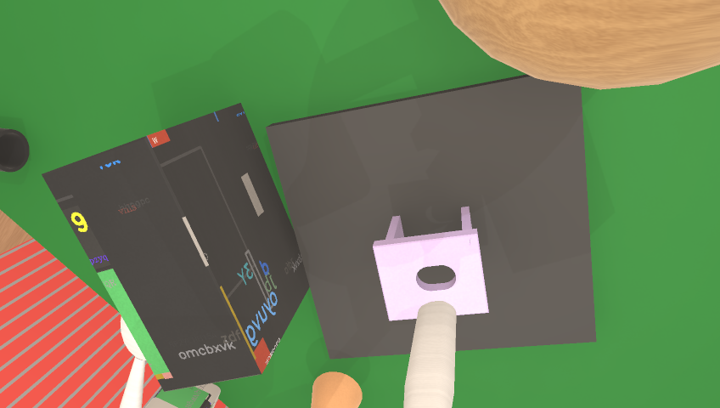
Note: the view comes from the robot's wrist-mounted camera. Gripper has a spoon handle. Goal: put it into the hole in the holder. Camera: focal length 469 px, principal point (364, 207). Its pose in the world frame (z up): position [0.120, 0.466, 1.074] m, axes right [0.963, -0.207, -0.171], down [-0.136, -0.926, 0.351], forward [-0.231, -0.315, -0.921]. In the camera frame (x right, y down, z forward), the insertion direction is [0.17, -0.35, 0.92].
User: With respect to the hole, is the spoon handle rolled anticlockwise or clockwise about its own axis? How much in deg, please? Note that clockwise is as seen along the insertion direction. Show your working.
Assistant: Across its leading end, its midline runs from (426, 308) to (449, 306)
Matched to the hole, that would run from (426, 308) to (448, 306)
So it's rolled about 1° clockwise
Answer: clockwise, 1°

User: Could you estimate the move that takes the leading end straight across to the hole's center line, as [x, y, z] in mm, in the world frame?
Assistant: [-0.2, 4.5, 0.0]

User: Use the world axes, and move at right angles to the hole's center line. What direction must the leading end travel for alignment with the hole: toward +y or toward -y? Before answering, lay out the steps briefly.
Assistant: Move to the right ≈ -1.1 mm, along [0.98, -0.20, 0.00]
Move further from the camera ≈ -4.4 mm, along [-0.20, -0.98, 0.00]
y: -1.1 × -0.2 + -4.4 × -0.98 = 4.5 mm
Answer: +y

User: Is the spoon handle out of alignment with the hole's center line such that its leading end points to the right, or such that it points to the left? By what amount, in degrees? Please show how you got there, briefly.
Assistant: Leading end at (437, 307)
30 mm back along its center line: (431, 367)
If it were straight, that would be at (434, 372)
The difference has a component of 3.3 px to the left
At about 4.03 px/mm, that's 3.3 / 4.03 = 0.8 mm
Its back end leans asin(0.8 / 30) = 2° that way, so its leading end points to the right
Answer: right, 2°

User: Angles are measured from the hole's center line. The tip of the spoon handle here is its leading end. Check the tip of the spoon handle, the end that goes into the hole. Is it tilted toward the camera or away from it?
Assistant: Away from it

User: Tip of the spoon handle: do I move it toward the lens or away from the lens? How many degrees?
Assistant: Toward the lens, 3°

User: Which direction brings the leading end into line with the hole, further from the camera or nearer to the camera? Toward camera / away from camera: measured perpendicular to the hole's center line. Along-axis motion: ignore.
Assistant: nearer

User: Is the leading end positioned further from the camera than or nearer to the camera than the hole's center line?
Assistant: further

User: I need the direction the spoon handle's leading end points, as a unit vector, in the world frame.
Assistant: [0.02, -0.05, -1.00]

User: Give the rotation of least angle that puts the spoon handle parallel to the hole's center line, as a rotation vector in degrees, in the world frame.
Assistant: [3, 1, 0]

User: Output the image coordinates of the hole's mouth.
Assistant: (435, 278)

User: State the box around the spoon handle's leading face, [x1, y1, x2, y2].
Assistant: [426, 300, 449, 314]

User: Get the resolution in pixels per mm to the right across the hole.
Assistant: 3.1

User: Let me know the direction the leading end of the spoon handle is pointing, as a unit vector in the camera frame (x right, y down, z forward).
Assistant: [0.20, -0.30, 0.93]

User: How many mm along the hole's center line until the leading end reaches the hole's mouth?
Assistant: 10.5 mm

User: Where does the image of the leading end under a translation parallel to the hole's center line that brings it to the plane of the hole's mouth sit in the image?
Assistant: (438, 290)
